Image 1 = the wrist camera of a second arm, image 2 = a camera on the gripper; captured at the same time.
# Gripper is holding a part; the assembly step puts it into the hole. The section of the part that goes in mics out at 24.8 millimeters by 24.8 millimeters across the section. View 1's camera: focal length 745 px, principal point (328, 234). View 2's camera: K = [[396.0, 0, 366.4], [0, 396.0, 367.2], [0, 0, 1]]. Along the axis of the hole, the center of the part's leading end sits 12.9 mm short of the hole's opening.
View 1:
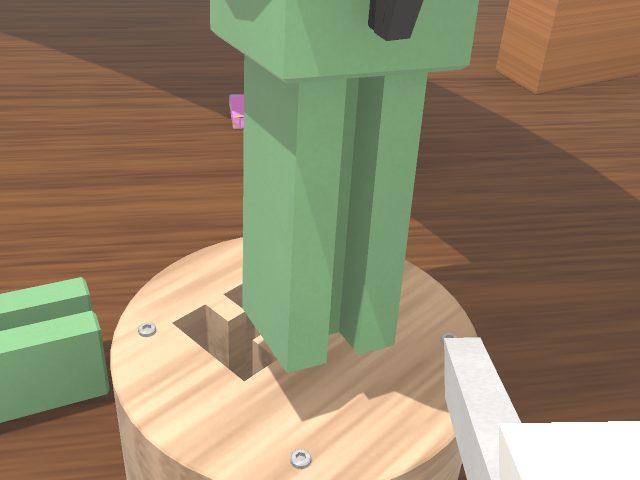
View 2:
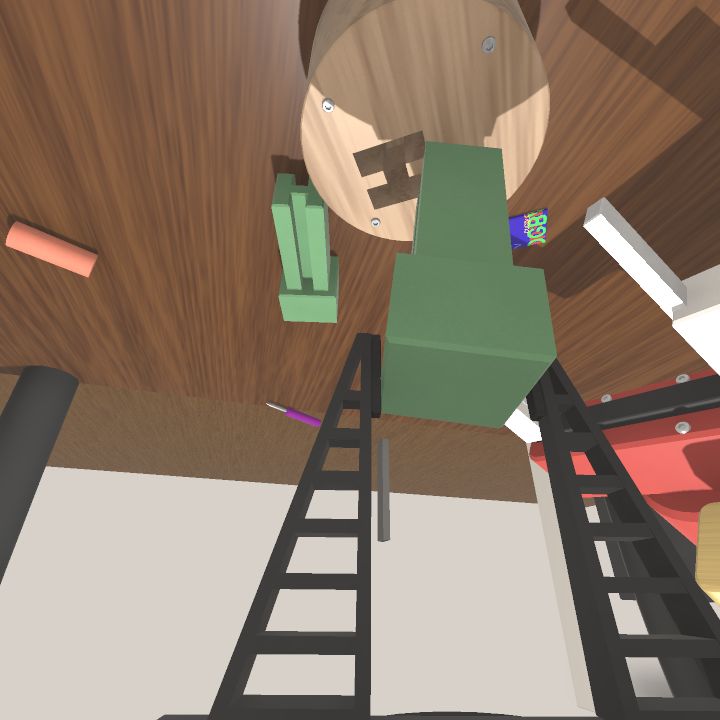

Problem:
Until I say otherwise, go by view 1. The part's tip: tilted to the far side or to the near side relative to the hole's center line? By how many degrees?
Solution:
Near side, 7.6°
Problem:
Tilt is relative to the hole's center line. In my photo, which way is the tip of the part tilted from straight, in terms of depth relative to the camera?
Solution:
Toward the camera
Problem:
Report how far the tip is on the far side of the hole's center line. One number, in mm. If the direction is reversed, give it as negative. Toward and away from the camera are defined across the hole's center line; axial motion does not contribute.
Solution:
-15.2
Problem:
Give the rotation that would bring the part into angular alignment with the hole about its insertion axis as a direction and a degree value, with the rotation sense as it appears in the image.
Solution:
anticlockwise 20.6 deg
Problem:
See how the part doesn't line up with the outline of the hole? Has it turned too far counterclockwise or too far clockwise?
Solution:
clockwise
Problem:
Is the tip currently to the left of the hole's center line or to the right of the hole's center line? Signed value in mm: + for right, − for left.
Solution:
15.4
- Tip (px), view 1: (316, 329)
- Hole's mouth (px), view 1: (249, 325)
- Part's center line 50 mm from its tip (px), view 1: (329, 109)
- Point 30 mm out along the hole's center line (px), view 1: (249, 223)
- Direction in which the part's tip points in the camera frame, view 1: [-0.06, 0.89, 0.46]
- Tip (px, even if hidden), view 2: (455, 178)
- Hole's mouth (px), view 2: (396, 173)
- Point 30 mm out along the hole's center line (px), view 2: (398, 227)
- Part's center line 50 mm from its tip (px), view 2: (454, 278)
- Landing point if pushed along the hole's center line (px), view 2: (452, 156)
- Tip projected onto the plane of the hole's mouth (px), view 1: (313, 371)
